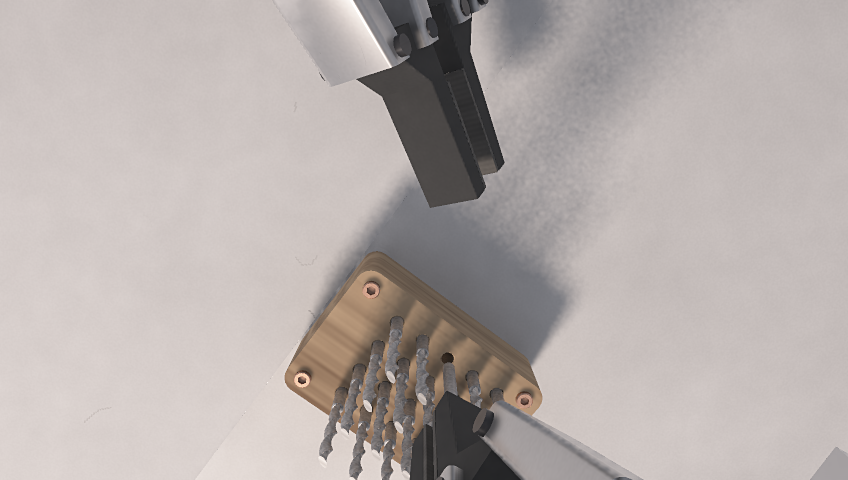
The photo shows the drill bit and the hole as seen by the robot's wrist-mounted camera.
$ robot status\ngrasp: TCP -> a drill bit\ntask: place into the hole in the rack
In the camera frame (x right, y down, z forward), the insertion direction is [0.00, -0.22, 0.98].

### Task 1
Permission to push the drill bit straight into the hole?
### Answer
Yes. It's lined up and straight, so push it straight in.
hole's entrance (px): [447, 358]
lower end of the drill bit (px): [448, 367]
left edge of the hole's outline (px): [441, 359]
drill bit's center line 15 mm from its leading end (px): [450, 389]
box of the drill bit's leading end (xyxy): [442, 362, 454, 373]
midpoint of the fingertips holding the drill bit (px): [454, 431]
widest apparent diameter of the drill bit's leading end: 12 px
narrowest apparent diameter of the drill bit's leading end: 11 px
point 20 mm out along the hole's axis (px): [450, 387]
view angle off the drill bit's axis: 23°
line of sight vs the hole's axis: 23°
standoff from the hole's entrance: 6.6 mm
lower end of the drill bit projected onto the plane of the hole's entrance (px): [447, 359]
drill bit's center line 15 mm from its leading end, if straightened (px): [450, 389]
